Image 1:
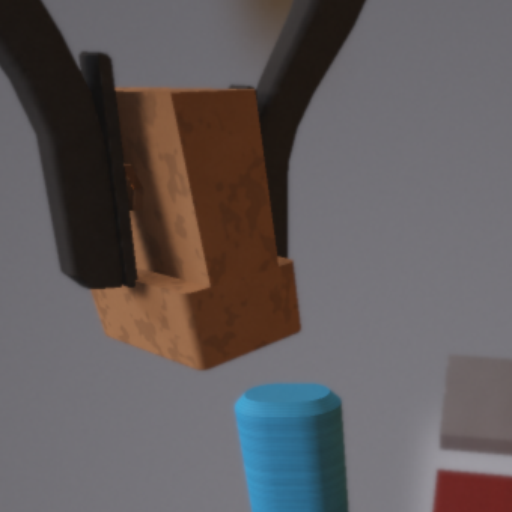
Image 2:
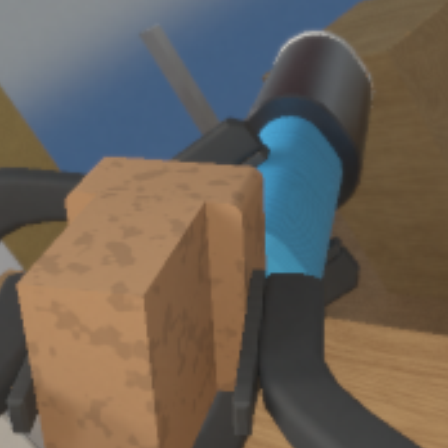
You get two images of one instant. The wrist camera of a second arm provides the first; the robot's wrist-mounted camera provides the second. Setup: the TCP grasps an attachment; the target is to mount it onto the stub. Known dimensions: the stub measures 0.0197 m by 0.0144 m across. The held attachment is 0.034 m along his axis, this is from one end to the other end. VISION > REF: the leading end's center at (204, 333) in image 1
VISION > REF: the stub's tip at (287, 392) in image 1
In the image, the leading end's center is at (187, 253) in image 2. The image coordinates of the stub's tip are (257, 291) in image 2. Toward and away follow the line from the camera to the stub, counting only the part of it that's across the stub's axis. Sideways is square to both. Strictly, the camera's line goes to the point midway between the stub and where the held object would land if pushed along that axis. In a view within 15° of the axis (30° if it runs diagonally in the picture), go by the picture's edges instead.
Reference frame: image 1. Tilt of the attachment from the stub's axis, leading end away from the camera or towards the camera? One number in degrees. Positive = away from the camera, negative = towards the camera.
6

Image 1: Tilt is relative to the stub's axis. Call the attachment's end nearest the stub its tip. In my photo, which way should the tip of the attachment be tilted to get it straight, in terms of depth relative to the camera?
Toward the camera

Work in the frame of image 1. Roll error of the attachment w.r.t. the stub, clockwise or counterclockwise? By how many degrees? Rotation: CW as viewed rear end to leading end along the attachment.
clockwise, 37°

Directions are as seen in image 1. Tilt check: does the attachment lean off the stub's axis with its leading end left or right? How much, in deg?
right, 2°

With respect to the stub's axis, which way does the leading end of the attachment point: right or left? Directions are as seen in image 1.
right
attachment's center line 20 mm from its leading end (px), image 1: (175, 203)
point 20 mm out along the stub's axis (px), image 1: (273, 275)
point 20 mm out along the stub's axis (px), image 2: (236, 358)
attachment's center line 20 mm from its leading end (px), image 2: (138, 332)
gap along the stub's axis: 10.7 mm
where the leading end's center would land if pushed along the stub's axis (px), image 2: (202, 223)
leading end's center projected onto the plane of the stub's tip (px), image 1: (215, 392)

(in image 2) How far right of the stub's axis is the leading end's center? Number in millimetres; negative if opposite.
-11.3

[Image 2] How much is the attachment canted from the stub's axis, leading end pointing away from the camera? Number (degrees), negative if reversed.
-5

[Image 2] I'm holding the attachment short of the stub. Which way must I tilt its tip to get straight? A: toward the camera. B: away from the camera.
B

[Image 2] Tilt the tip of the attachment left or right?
Left

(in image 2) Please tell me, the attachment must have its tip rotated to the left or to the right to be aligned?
To the left.
